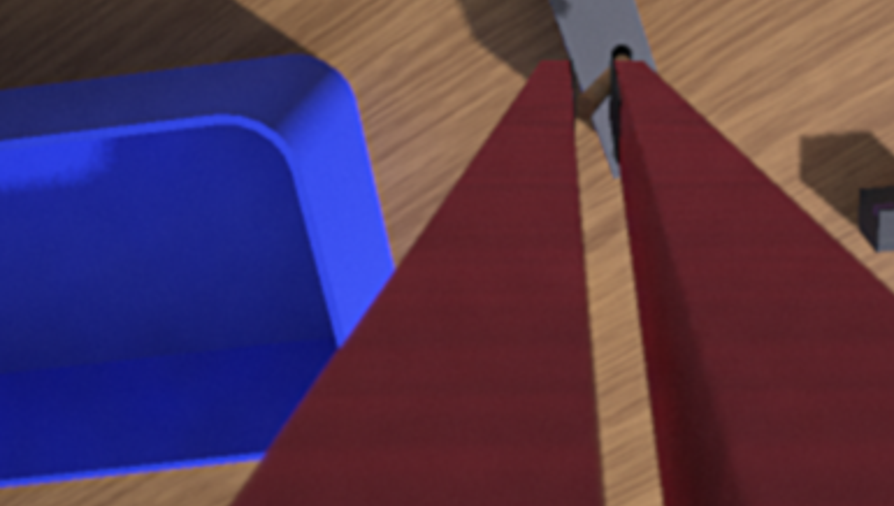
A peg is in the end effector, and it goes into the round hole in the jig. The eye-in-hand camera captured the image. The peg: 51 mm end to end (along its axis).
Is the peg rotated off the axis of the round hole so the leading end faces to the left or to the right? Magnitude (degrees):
12° right
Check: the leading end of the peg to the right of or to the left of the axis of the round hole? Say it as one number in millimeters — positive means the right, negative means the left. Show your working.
Leading end at (622, 65), round hole at (621, 55)
Gap along the axis ≈ 9.4 mm
Pushed straight in, it lands at (619, 55)
Its miss has a component of 2.3 px to the left
Scale that way ≈ 3.5 px/mm
Offset = 2.3 / 3.5 = 0.7 mm
Final answer: -0.7
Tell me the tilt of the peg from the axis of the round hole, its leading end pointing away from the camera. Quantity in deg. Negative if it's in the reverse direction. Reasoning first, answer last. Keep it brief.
Leading end at (622, 65)
50 mm back along its center line: (584, 107)
If it were straight, that would be at (645, 139)
The difference has a component of 44.3 px nearer to the camera
At about 4.5 px/mm, that's 44.3 / 4.5 = 9.8 mm
Its tail end leans asin(9.8 / 50) = 11° that way, so its leading end points further from the camera
Final answer: +11
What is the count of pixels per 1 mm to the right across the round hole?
3.5
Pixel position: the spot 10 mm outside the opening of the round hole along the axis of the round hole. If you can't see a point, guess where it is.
(625, 65)
